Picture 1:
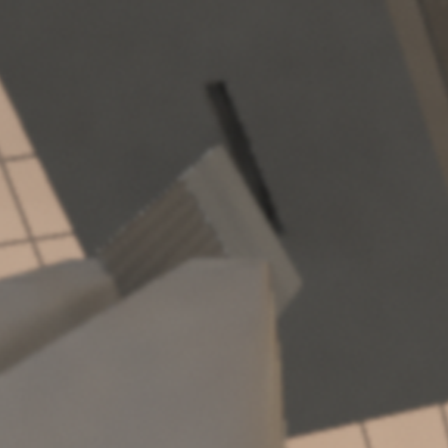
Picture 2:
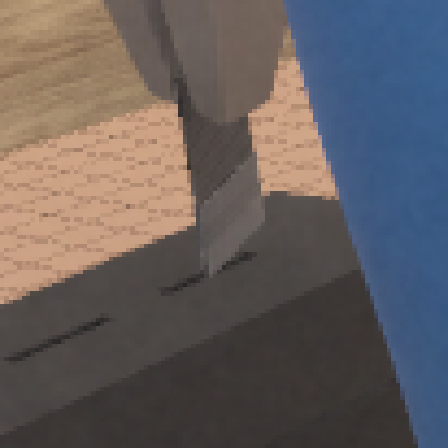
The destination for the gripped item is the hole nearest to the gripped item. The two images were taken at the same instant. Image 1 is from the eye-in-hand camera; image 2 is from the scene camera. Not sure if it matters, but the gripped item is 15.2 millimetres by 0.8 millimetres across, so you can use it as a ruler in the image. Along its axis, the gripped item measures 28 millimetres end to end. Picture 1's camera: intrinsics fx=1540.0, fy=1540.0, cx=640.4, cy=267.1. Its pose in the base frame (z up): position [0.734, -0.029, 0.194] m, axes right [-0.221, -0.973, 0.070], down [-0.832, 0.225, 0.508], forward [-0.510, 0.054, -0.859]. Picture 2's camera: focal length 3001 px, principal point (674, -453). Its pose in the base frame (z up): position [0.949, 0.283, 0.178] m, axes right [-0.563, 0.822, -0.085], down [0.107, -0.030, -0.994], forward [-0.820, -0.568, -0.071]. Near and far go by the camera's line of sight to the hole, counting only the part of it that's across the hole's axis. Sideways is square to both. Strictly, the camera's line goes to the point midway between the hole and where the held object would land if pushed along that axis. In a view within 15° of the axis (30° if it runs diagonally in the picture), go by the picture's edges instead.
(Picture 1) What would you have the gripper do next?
Tilt the gripped item's rear end 11° right and 5° to the far side, pivoting on its leading end. Roll it 13° clockwise, as seen from its rear end. Move the gripped item 2.7 mm left and 4.2 mm to the near side. Then guide it straight in.
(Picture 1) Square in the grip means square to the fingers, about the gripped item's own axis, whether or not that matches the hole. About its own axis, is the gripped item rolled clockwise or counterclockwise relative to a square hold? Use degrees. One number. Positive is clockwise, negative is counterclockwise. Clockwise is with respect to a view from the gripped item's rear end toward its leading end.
-24
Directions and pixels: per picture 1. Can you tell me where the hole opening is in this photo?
(245, 161)
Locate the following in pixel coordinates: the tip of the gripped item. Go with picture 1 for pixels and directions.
(258, 216)
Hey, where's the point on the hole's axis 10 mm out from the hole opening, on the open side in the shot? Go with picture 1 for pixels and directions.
(227, 212)
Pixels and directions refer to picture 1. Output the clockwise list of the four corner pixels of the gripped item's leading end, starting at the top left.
(213, 147), (220, 143), (303, 283), (295, 286)
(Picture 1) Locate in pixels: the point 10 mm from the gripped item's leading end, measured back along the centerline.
(224, 254)
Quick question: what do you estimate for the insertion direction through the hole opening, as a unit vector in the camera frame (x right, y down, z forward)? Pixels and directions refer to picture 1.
[-0.07, -0.51, 0.86]
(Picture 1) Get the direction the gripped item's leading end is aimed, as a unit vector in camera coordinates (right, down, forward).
[0.07, -0.37, 0.93]
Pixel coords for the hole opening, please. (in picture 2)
(209, 272)
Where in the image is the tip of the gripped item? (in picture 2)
(235, 248)
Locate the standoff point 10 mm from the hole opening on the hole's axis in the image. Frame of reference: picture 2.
(201, 196)
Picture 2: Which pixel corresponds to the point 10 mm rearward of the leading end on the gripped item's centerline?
(224, 179)
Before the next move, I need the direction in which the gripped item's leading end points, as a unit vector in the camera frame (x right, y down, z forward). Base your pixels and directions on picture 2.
[0.10, 0.95, 0.28]
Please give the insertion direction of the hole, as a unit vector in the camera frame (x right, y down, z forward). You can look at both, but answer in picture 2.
[0.08, 0.99, 0.07]
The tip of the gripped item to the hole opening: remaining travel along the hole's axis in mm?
1.7 mm
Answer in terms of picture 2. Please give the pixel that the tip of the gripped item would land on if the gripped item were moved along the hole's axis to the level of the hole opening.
(237, 260)
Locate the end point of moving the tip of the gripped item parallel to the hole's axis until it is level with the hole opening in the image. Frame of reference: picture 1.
(261, 207)
